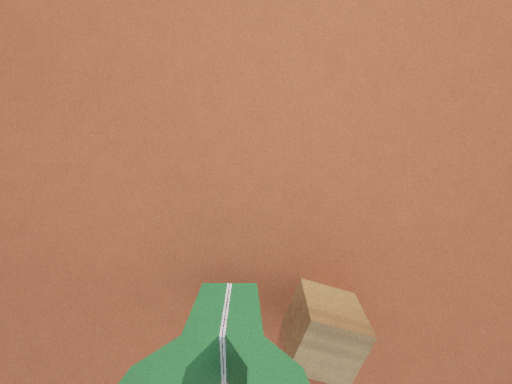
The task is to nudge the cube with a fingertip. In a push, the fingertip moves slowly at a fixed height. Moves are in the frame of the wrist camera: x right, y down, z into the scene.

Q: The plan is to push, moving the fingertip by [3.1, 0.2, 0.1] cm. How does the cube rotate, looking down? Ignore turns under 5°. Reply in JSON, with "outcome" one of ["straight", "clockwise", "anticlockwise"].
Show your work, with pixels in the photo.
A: The push goes from [230, 303] to [309, 307].
In the photo, it goes mostly right.
The center of mass is at [323, 330].
The push's line passes above the center of mass.
Pushing right, above the center of mass, turns it clockwise.
Answer: {"outcome": "clockwise"}
